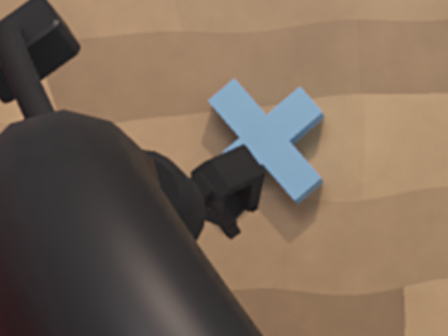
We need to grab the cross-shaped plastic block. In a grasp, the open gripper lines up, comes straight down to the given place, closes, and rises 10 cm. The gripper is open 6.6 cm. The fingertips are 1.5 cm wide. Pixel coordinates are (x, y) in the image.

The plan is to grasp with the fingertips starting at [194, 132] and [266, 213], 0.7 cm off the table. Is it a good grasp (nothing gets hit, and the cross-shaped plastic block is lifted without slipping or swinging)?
Yes
